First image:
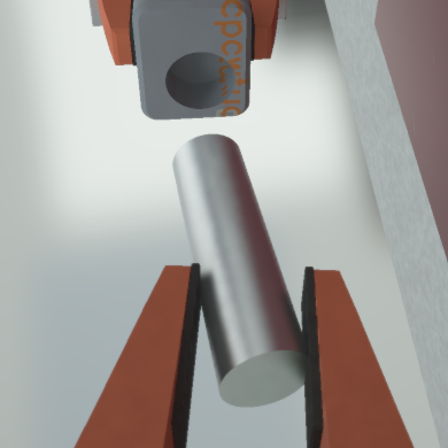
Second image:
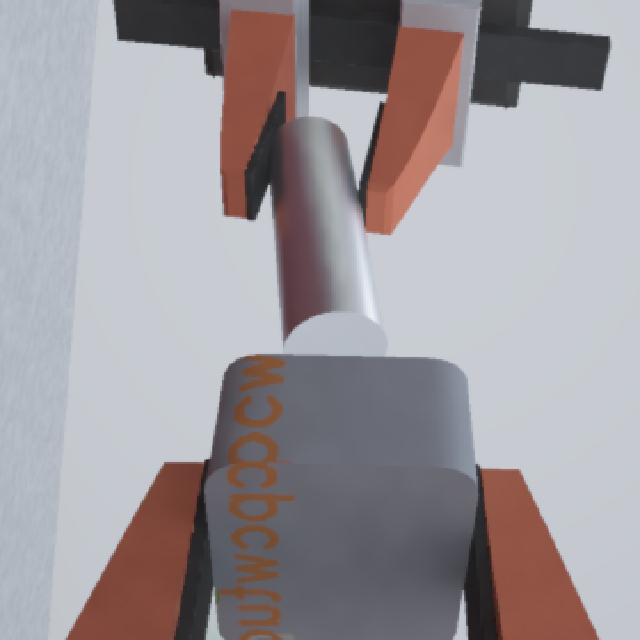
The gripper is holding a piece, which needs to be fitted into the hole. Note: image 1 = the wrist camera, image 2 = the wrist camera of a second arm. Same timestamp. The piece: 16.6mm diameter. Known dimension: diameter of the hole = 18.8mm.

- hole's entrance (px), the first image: [200, 81]
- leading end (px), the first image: [207, 160]
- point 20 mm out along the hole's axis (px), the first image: [204, 129]
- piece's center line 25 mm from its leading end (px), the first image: [229, 241]
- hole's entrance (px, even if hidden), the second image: [331, 471]
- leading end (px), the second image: [335, 349]
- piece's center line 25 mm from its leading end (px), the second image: [321, 248]
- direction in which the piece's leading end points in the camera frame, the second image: [0.15, 0.59, -0.79]
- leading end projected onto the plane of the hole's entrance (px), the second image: [329, 490]
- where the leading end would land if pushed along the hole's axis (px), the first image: [202, 93]
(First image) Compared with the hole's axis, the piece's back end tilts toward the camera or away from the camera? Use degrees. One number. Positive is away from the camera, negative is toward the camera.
0
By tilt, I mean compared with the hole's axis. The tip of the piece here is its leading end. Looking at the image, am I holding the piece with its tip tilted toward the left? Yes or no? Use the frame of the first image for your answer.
Yes
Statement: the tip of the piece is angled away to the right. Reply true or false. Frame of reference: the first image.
false
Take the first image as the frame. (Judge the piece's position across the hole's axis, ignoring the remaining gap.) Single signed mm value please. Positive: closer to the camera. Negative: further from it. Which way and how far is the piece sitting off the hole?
-4.1
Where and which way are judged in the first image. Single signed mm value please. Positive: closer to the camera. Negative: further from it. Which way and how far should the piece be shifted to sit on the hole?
4.1
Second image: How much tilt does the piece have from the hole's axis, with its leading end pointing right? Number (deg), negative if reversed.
8
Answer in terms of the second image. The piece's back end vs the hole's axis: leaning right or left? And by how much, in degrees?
8° left
